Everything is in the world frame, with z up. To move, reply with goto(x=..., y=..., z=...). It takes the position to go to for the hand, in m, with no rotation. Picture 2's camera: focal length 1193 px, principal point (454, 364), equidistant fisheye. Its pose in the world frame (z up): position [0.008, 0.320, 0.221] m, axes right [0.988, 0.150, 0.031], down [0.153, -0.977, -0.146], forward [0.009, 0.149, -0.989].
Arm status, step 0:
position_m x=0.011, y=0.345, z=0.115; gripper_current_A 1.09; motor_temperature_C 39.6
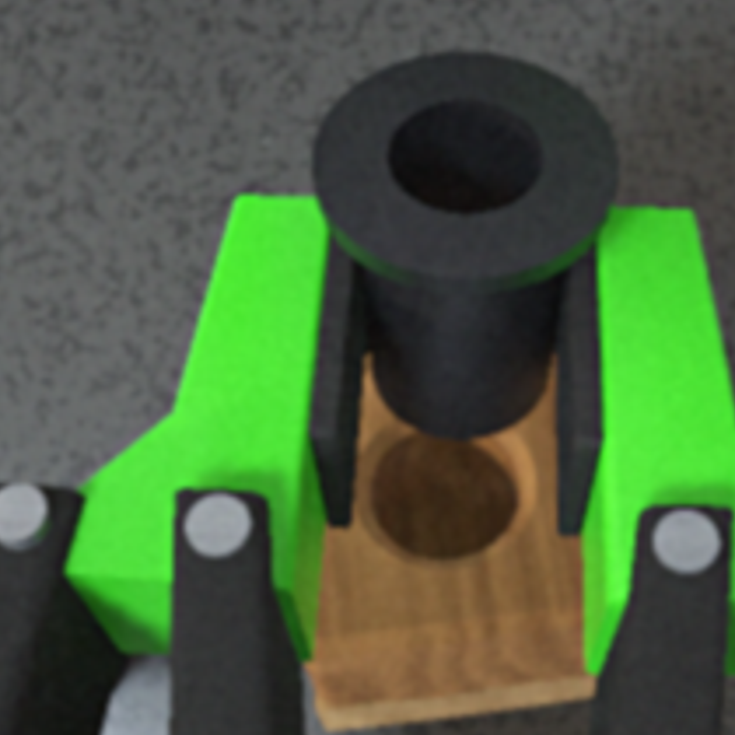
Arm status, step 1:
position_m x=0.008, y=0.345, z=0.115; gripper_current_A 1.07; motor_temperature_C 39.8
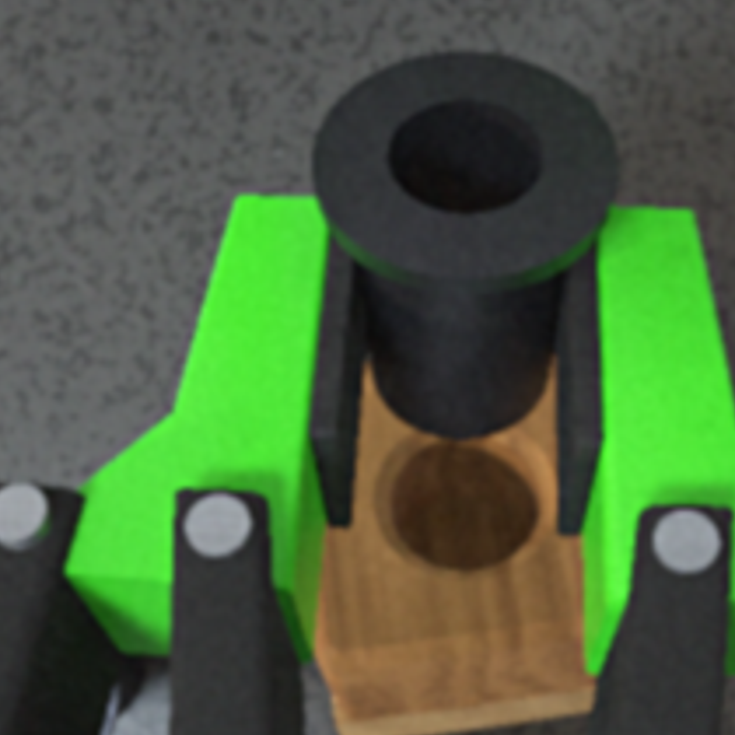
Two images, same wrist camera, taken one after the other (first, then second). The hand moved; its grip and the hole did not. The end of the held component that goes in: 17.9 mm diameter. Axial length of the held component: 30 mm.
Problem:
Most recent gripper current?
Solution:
1.07 A
